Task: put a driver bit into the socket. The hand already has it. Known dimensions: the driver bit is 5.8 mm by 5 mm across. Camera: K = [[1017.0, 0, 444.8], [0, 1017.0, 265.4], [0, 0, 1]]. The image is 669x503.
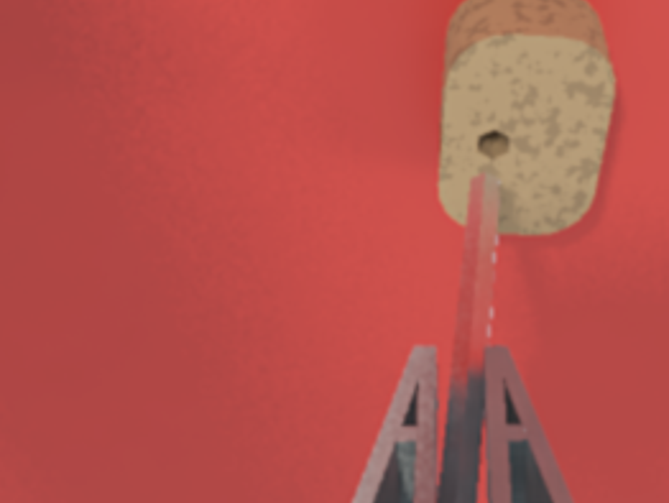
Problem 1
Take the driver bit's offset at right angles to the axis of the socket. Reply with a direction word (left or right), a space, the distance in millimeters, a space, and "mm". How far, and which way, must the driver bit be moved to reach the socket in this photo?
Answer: right 1.8 mm
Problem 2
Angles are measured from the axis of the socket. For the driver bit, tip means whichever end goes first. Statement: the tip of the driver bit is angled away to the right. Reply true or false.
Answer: true
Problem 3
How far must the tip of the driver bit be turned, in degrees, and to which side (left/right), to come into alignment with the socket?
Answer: 5 degrees, left
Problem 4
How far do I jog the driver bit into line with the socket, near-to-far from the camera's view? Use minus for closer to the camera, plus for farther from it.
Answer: -1.0 mm
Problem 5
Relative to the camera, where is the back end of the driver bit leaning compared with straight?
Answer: Away from the camera
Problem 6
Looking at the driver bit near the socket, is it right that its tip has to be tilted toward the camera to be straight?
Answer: No
